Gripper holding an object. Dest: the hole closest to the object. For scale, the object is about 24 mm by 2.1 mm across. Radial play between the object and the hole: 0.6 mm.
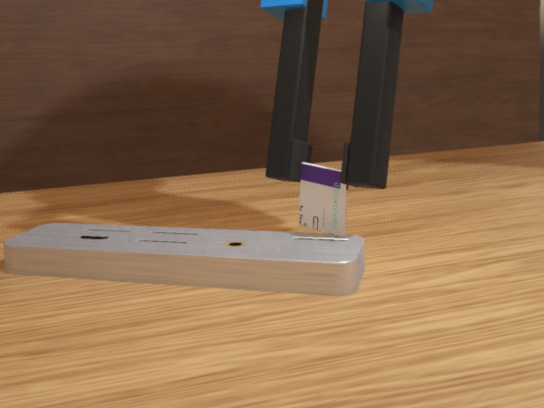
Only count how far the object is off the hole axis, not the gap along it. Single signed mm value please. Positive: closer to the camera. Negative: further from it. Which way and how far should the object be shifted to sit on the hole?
9.3
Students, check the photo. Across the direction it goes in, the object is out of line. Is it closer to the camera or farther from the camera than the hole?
Farther
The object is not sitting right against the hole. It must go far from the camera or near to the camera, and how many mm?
Near to the camera, by 9.3 mm.
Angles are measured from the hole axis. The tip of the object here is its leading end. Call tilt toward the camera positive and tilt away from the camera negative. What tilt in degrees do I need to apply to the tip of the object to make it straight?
+9.9°
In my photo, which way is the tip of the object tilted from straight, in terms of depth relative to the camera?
Away from the camera
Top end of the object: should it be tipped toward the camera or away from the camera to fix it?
away
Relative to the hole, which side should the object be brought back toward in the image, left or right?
Left
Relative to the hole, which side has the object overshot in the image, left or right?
Right
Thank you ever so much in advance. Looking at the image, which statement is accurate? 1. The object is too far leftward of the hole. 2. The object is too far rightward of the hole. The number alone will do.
2
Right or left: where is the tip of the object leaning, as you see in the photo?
left
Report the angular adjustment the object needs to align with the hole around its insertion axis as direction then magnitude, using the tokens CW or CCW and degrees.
CCW 19.5
